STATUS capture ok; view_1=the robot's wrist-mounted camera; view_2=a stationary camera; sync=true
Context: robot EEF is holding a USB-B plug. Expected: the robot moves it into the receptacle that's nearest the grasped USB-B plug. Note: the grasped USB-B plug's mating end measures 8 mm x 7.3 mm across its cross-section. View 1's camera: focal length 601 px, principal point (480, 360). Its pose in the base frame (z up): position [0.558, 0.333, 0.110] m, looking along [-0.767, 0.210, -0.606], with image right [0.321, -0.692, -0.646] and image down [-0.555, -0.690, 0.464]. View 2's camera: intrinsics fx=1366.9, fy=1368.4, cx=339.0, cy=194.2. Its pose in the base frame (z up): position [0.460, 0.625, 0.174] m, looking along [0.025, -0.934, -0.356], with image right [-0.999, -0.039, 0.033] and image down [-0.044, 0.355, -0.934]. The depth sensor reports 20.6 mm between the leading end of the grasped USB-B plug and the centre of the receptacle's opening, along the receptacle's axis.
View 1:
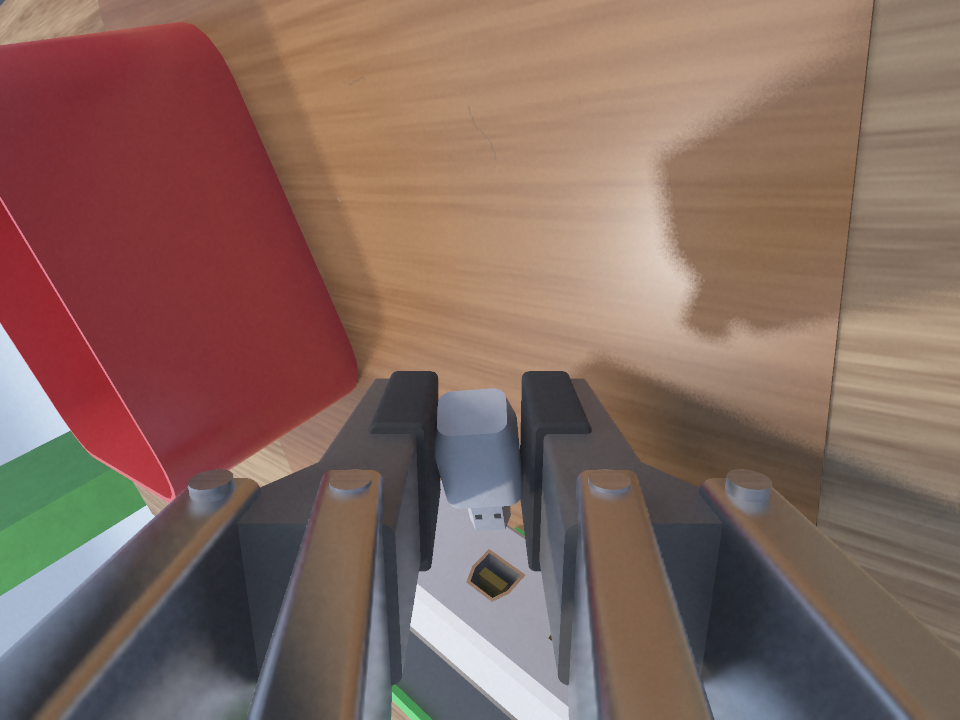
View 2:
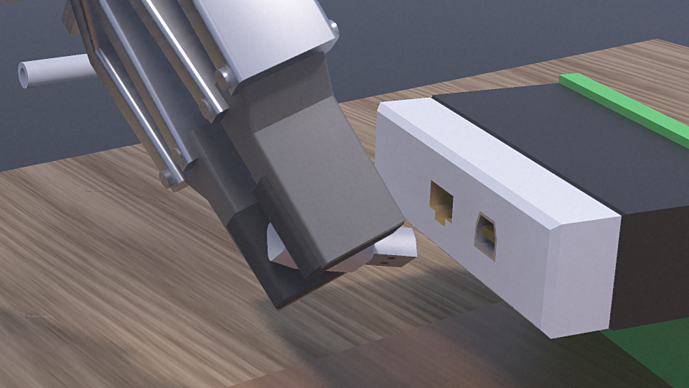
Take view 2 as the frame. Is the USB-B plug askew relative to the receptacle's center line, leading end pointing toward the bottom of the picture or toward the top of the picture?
down

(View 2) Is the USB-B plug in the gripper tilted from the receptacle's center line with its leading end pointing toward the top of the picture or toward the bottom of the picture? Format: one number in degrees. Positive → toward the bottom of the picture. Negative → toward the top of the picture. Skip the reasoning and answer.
11

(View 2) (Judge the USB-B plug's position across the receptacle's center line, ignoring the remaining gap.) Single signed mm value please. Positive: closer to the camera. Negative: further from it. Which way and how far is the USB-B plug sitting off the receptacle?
0.7

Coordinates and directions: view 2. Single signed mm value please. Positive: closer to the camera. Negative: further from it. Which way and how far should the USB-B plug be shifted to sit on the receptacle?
-0.7

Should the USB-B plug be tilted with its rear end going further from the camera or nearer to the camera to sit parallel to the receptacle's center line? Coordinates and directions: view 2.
further

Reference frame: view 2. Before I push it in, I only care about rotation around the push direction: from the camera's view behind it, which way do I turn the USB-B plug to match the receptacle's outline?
Clockwise

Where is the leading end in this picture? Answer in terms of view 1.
(490, 513)

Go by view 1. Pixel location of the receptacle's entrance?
(493, 576)

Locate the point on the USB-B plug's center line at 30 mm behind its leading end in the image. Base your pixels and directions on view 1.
(473, 422)

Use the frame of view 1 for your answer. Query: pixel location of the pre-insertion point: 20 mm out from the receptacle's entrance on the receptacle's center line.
(493, 517)

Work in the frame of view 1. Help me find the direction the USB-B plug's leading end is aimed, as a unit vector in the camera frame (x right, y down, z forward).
[0.10, 0.68, 0.73]

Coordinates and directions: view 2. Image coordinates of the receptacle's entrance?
(486, 235)

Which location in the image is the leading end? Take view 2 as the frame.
(408, 247)

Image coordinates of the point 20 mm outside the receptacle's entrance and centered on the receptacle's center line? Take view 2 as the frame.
(409, 246)

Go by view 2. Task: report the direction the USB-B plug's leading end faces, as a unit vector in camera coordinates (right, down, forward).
[0.91, 0.09, 0.41]

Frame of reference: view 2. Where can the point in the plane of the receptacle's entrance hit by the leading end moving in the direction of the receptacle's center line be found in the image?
(487, 235)

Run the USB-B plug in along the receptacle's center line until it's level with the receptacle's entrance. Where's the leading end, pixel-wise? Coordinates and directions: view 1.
(490, 574)

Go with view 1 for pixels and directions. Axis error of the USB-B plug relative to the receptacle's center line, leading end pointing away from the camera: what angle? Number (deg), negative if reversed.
10

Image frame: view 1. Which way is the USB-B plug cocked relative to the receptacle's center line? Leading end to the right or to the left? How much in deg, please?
right, 5 degrees
